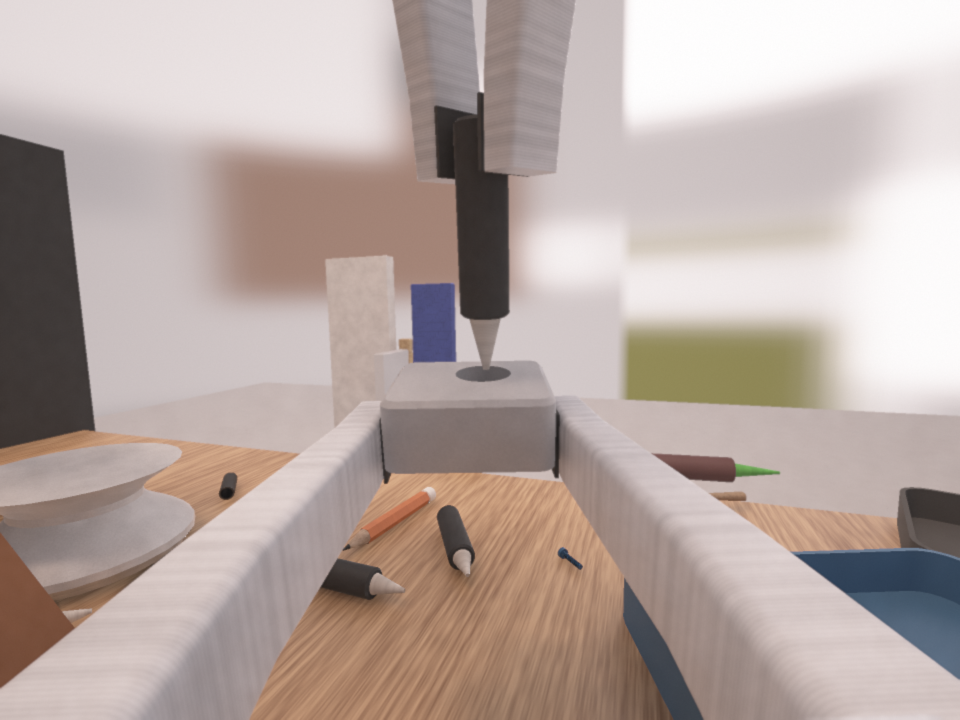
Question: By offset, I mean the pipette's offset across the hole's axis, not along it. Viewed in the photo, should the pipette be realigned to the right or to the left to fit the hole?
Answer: Left
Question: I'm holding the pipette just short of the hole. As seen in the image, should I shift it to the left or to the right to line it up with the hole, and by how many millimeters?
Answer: To the left, 1.0 mm
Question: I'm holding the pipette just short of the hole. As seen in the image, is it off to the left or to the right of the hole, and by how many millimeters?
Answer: To the right, 1.0 mm
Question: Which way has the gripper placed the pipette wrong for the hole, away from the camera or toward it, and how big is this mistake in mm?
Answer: Toward the camera, 1.8 mm.
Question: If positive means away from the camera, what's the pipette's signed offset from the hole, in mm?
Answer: -1.8 mm
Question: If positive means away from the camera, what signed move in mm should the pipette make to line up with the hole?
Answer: +1.8 mm
